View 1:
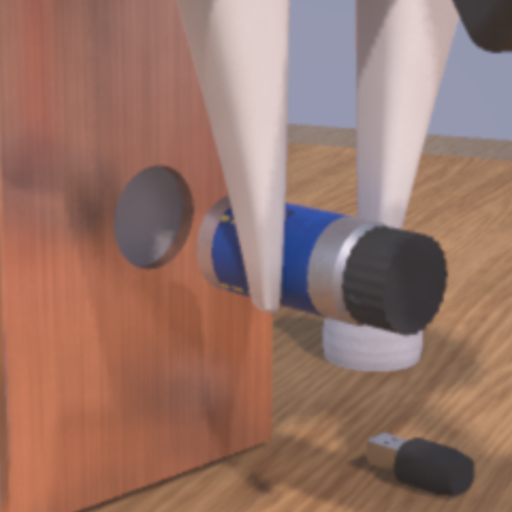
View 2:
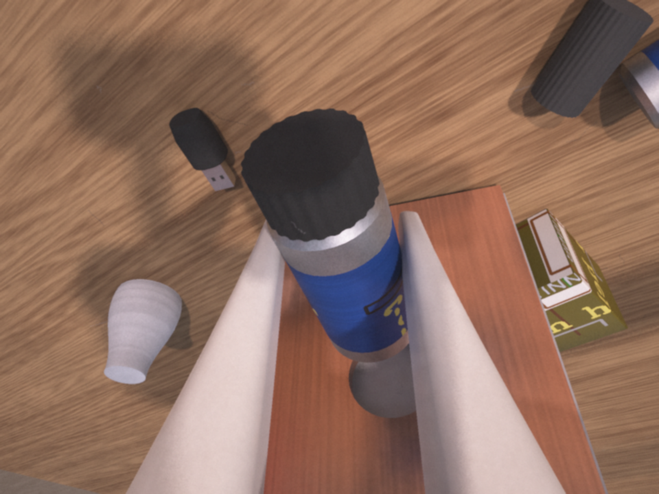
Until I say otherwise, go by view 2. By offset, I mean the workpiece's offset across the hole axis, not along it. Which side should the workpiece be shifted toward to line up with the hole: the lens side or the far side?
the lens side
